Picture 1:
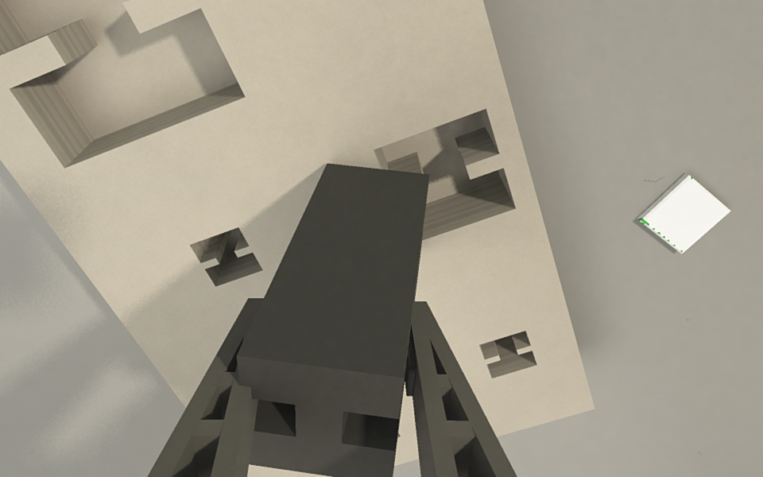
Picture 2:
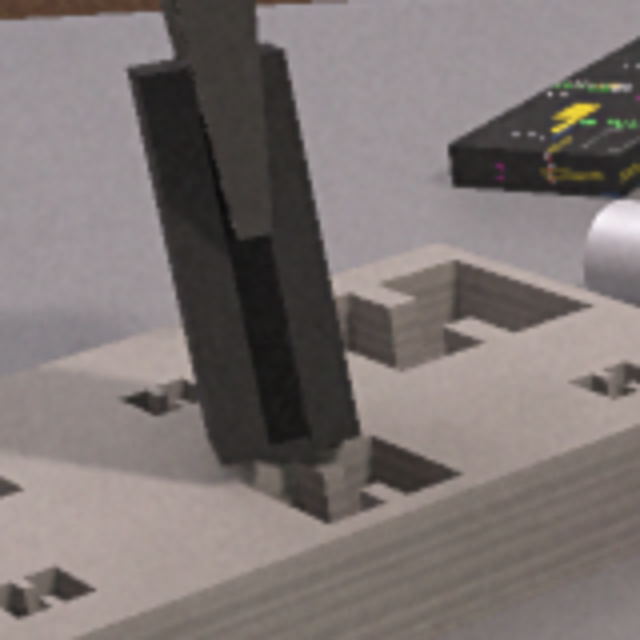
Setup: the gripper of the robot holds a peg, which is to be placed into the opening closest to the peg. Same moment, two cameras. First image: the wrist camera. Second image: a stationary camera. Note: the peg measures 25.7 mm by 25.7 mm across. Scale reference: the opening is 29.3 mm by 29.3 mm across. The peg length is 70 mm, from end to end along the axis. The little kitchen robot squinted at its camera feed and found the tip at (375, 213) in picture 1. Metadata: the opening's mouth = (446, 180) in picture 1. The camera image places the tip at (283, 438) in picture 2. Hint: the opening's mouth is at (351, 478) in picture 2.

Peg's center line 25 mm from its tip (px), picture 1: (360, 268)
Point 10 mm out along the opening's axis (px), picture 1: (452, 197)
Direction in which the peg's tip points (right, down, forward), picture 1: [0.12, -0.53, 0.84]
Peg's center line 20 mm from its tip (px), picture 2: (261, 333)
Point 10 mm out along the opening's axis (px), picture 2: (344, 426)
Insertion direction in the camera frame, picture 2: [0.06, 0.90, 0.43]
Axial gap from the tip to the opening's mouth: 2.7 mm
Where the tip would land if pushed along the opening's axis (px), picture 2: (285, 452)
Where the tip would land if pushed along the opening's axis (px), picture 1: (374, 208)
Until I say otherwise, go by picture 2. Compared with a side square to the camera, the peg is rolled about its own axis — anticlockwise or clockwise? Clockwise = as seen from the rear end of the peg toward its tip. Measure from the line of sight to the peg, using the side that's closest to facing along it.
Anticlockwise
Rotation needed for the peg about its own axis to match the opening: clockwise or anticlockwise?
Anticlockwise
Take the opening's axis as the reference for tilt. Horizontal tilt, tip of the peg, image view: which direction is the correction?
Left
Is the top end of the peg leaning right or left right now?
Left
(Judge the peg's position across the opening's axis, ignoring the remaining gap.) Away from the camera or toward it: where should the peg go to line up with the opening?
Toward it
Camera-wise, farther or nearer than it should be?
Farther
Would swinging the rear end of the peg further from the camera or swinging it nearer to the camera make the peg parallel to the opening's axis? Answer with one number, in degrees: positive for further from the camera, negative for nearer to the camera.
-9
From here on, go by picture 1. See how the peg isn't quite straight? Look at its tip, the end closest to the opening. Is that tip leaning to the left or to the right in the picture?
Right
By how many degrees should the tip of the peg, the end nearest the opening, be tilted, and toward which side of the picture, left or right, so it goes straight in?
9° to the left
